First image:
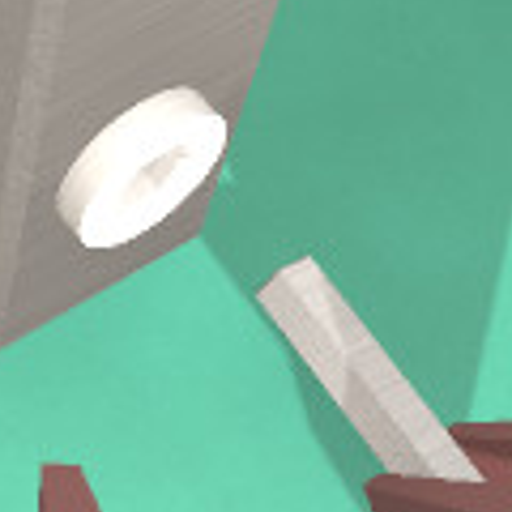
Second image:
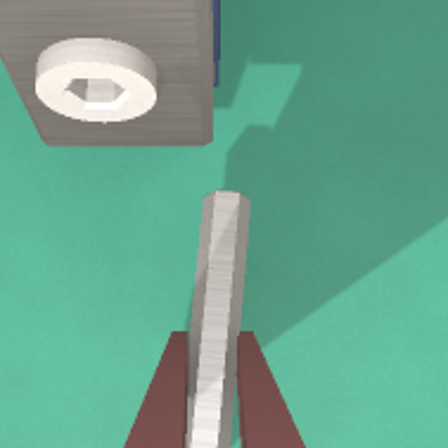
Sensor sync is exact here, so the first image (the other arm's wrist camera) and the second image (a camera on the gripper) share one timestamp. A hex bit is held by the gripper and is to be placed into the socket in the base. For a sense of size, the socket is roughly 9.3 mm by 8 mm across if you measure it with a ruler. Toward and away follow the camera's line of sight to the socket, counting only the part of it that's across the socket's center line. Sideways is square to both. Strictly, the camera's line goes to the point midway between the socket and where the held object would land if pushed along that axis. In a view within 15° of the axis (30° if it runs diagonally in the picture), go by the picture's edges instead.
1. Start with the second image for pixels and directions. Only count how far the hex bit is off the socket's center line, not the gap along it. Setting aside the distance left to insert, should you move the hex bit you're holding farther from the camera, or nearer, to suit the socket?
Nearer

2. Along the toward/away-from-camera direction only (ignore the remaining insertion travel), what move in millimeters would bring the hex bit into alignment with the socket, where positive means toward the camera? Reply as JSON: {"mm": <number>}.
{"mm": 25.5}

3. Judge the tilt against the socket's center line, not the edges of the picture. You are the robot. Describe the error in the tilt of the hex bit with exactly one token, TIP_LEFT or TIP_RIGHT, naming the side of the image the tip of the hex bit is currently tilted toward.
TIP_RIGHT

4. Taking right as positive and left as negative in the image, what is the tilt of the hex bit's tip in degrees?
4°

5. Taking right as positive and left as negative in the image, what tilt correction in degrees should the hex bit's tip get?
-4°

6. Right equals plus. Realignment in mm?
-22.9 mm

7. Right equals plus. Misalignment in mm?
22.9 mm

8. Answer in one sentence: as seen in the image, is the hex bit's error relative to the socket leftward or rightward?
Its error is rightward.

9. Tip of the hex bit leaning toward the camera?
Yes
